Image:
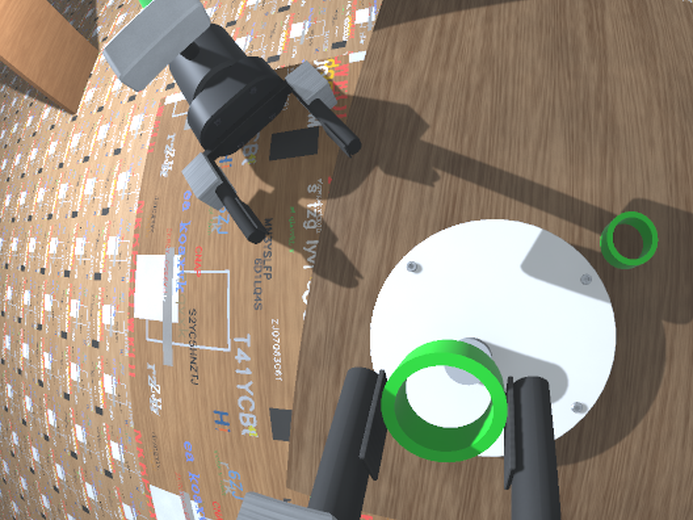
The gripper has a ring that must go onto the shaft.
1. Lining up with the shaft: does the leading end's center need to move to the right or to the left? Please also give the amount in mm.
right, 1 mm
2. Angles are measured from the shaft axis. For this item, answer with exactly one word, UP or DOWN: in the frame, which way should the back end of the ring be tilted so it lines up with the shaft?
UP
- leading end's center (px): (448, 390)
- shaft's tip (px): (467, 362)
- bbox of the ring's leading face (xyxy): [394, 339, 504, 437]
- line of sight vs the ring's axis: 20 deg
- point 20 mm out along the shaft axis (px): (465, 366)
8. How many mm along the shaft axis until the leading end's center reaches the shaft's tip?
Unclear from nearly end-on: probably 73 to 95 mm. A side view would settle it.
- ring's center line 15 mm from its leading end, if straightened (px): (442, 399)
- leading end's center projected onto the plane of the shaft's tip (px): (466, 363)
